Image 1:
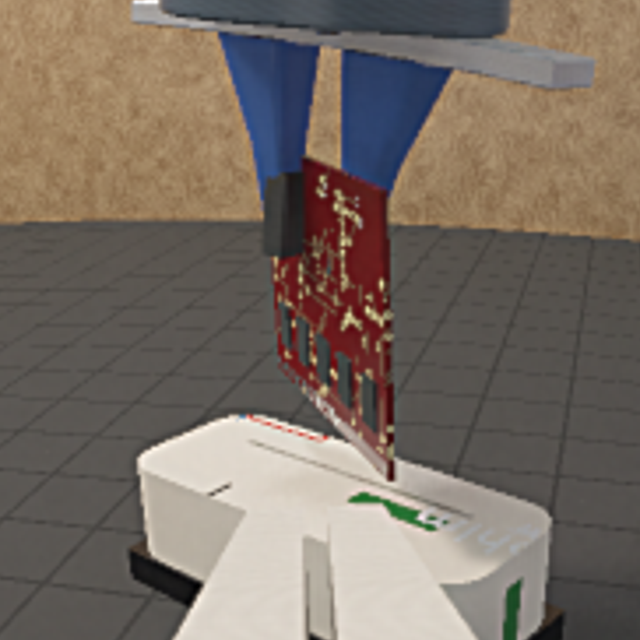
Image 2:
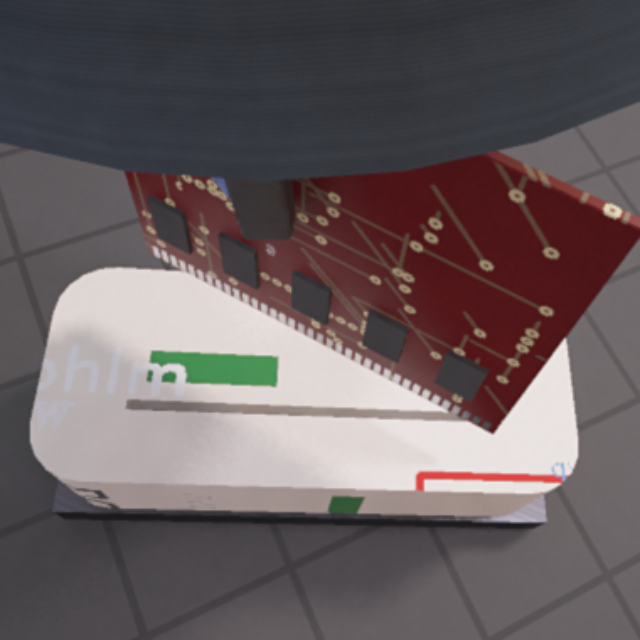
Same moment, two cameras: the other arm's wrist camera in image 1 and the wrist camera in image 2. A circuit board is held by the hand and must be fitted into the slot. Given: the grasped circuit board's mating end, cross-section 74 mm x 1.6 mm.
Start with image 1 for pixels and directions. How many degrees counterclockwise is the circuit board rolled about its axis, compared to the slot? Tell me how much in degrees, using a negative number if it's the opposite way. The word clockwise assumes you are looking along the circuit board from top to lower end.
-28

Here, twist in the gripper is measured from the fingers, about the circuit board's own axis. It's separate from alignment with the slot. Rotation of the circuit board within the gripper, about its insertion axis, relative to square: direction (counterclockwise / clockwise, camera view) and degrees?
clockwise, 28°

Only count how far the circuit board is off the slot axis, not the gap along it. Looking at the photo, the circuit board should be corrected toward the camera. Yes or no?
No

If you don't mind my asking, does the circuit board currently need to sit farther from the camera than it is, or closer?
farther

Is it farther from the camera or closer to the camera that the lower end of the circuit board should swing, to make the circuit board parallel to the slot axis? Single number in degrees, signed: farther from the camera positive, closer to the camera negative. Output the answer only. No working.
-3

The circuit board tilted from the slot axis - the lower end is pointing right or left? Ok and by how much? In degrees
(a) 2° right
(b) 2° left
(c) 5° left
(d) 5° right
a

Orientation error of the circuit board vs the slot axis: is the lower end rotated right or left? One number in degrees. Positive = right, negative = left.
+2

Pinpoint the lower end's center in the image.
[330, 417]

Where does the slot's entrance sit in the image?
[352, 476]

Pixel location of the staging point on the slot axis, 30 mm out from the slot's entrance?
[350, 365]

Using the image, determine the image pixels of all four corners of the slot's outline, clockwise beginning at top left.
[249, 443], [255, 441], [472, 515], [466, 518]

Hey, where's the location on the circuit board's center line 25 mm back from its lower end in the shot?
[325, 321]

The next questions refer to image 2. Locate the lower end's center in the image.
[317, 337]

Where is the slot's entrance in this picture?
[312, 411]

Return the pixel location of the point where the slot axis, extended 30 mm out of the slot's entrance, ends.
[319, 356]

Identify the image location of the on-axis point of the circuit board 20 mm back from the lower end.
[321, 282]

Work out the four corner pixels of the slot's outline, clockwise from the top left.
[132, 399], [483, 412], [484, 422], [130, 409]

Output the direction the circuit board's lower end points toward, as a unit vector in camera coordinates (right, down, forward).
[-0.11, 0.47, 0.87]

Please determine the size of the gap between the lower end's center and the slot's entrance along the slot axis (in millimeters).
18.9

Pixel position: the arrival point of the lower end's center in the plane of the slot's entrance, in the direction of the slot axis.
[313, 373]

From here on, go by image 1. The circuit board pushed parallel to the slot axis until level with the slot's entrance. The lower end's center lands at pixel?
[331, 487]
